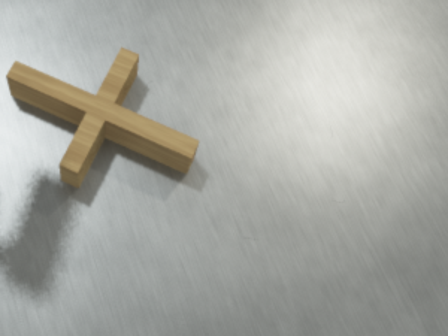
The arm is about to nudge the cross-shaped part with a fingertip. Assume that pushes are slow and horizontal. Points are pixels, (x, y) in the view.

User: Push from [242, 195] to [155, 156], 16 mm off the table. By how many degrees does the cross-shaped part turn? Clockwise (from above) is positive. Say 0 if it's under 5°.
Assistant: 0
